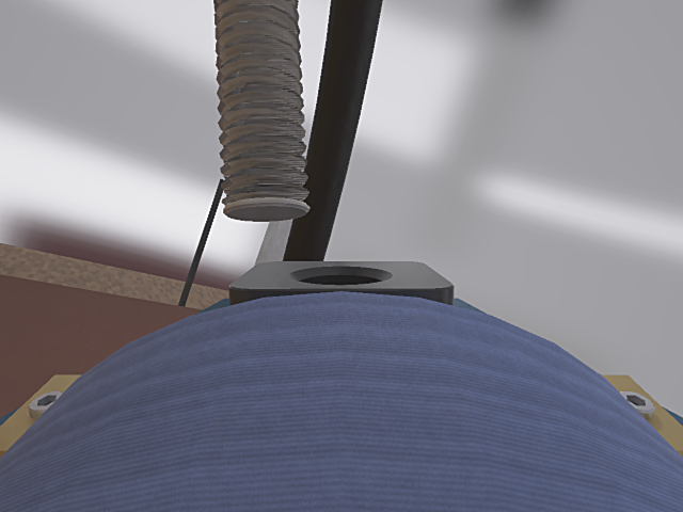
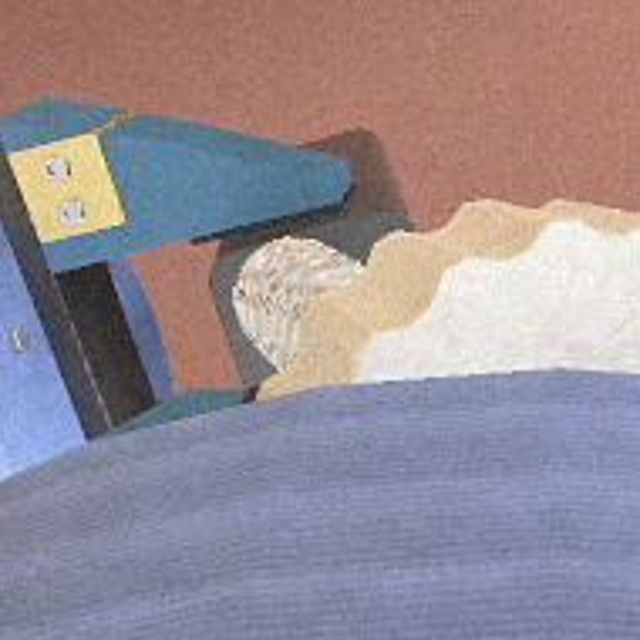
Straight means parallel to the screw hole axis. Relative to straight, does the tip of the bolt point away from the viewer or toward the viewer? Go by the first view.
toward
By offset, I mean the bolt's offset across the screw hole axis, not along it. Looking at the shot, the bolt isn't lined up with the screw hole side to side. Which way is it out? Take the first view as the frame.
Left
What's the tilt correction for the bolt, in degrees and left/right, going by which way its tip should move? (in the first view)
2° left
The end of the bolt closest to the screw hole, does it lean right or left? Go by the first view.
It leans right.
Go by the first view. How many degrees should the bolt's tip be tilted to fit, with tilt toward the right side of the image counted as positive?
-2°
